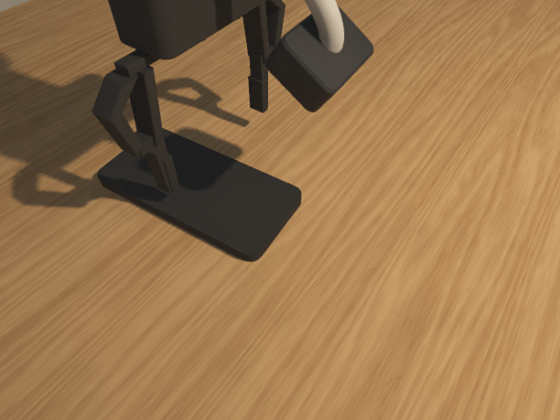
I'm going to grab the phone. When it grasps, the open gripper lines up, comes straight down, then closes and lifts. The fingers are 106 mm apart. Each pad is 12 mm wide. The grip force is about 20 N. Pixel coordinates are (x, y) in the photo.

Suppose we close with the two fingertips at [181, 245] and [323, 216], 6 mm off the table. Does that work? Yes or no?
No
